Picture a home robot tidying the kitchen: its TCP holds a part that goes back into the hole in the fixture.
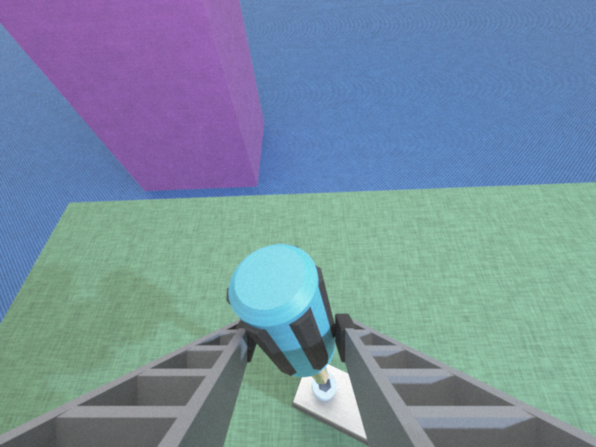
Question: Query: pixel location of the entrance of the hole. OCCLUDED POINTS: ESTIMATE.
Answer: x=324, y=384

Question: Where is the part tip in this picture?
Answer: x=321, y=375

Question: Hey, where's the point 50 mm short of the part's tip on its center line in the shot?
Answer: x=305, y=345

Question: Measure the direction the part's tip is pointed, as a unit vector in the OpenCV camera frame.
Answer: [0.20, 0.68, 0.71]

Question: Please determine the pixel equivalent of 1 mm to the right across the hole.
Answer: 1.5

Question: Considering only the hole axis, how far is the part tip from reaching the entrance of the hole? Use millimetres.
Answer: Can't tell exactly when looking along the axis: about 34 to 57 mm. A side view would help.

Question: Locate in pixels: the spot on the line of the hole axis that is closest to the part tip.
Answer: x=328, y=372

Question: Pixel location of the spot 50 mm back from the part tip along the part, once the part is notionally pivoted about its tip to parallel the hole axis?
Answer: x=327, y=353

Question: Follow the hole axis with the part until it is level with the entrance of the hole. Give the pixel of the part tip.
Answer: x=318, y=386

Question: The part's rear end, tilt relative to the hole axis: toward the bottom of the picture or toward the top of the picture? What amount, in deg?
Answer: Up, 4.1 degrees

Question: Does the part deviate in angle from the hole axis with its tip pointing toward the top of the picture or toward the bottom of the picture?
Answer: Down

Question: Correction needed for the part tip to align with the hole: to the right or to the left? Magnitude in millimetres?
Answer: Right, 4.5 mm

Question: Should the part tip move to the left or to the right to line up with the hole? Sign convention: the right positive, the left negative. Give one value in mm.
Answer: 4.5

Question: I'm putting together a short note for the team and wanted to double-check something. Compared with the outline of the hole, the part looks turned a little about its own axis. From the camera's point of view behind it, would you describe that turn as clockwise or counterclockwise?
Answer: Counterclockwise

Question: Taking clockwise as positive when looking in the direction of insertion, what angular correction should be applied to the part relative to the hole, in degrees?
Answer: 23.0°

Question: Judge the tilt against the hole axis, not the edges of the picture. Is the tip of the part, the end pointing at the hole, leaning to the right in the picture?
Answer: Yes

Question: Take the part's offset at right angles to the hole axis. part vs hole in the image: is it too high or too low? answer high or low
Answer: low

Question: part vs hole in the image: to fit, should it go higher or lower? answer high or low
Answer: high

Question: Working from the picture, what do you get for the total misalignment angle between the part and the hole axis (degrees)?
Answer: 11.2 degrees
